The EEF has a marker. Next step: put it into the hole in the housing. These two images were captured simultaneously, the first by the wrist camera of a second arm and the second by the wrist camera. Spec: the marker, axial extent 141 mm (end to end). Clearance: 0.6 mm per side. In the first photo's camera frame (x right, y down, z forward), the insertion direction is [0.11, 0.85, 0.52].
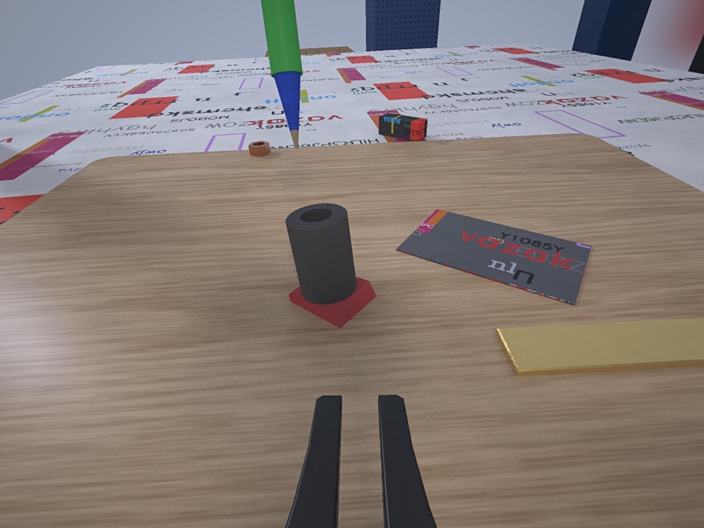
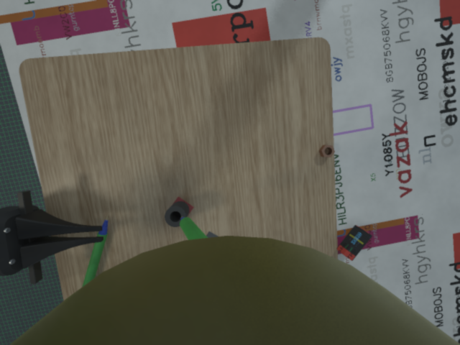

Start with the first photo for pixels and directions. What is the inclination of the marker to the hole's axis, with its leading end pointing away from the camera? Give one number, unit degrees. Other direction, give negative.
-17
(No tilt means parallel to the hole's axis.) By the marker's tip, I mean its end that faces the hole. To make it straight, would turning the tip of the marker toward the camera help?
No
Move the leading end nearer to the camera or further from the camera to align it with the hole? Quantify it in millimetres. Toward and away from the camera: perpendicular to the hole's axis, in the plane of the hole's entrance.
11 mm nearer
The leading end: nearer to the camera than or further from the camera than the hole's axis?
Further
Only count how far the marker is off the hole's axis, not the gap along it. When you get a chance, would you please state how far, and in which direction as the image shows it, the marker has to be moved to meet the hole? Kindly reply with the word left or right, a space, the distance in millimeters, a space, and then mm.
right 3 mm
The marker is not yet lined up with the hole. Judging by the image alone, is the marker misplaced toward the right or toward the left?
Toward the left
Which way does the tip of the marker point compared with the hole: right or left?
Left
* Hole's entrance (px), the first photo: (316, 215)
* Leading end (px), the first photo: (296, 148)
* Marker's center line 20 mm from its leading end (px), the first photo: (289, 92)
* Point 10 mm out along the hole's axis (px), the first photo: (311, 191)
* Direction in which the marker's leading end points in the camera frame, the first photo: [0.10, 0.96, 0.25]
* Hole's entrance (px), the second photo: (175, 216)
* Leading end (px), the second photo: (181, 217)
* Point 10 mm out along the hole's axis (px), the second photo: (173, 218)
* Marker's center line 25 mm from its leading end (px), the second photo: (185, 223)
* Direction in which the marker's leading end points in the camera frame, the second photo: [-0.39, -0.01, 0.92]
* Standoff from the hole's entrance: 24 mm
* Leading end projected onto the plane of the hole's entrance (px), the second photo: (184, 212)
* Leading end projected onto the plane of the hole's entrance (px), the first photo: (307, 206)
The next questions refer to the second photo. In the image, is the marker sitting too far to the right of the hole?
Yes
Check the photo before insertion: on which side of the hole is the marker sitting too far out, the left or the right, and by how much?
The right, 10 mm
